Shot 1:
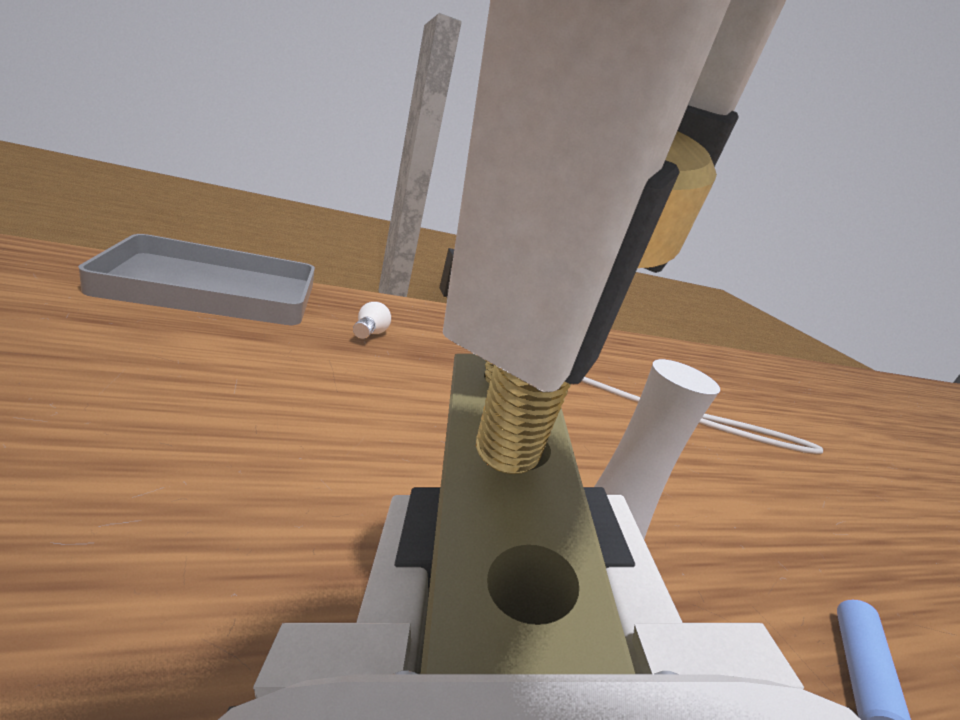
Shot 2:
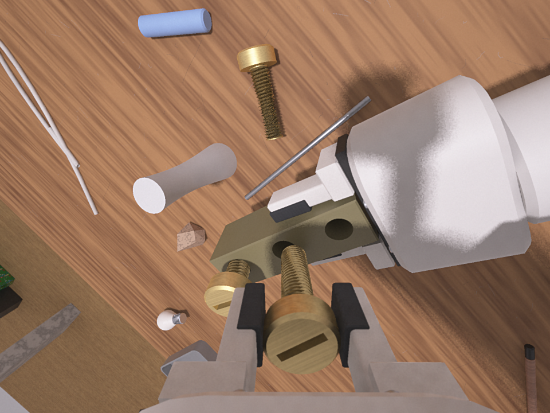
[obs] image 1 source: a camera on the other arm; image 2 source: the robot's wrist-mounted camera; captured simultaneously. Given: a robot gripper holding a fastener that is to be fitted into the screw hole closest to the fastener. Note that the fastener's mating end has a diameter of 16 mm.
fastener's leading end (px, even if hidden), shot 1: [508, 447]
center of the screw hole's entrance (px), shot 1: [517, 449]
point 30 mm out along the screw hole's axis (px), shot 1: [522, 339]
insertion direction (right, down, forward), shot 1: [0.00, 0.89, 0.46]
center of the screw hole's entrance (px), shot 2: [284, 250]
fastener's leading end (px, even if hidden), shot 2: [293, 255]
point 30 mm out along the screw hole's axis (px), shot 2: [278, 288]
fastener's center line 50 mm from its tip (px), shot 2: [298, 310]
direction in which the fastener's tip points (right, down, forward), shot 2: [0.02, -0.33, 0.95]
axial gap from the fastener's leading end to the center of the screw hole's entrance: 4.8 mm
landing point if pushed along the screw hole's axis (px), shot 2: [294, 250]
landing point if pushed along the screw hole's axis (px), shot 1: [507, 463]
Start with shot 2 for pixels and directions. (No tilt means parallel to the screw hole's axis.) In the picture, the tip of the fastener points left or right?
left
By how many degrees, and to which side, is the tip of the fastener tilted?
6° to the left
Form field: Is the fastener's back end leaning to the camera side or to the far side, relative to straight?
The back end leans 16° to the camera side.
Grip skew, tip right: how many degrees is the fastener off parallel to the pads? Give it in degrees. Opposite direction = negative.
0
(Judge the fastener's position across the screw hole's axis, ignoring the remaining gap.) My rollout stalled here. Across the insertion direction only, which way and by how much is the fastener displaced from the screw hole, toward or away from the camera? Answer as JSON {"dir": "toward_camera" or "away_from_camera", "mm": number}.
{"dir": "toward_camera", "mm": 1.1}
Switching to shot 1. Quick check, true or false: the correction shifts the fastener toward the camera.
False
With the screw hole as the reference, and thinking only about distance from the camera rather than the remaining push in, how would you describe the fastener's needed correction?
Further from the camera
